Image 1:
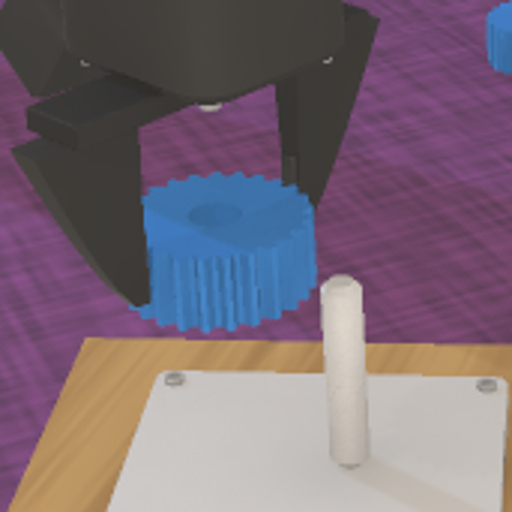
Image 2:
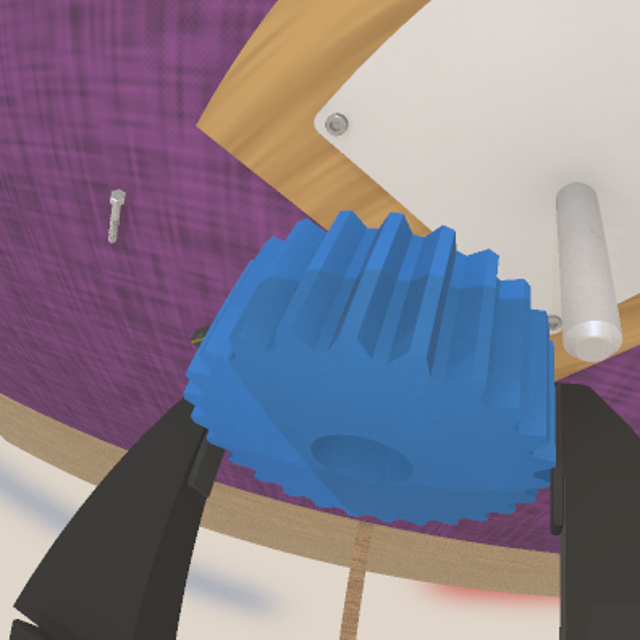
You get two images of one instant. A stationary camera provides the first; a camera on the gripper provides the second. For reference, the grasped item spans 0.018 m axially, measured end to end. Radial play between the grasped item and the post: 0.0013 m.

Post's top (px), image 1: (340, 281)
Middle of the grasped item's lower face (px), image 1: (220, 282)
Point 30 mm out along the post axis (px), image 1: (334, 169)
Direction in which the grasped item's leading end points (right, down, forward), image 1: [0.06, 0.96, 0.29]
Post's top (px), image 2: (593, 350)
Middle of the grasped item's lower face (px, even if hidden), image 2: (389, 349)
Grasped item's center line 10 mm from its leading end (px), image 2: (374, 407)
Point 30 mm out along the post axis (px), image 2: (606, 523)
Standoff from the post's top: 8.9 mm
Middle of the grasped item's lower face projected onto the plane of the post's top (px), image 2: (401, 305)
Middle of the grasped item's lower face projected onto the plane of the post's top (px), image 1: (222, 316)

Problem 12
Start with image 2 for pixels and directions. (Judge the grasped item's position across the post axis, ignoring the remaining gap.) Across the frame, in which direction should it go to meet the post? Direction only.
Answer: right

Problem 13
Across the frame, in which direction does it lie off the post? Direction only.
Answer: left

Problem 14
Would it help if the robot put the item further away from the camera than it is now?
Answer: Yes

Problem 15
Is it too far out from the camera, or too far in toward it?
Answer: Too far in toward the camera, 6.9 mm.

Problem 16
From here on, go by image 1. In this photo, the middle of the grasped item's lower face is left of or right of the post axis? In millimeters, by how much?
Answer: 29.2 mm left

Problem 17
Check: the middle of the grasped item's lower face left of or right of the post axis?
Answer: Left
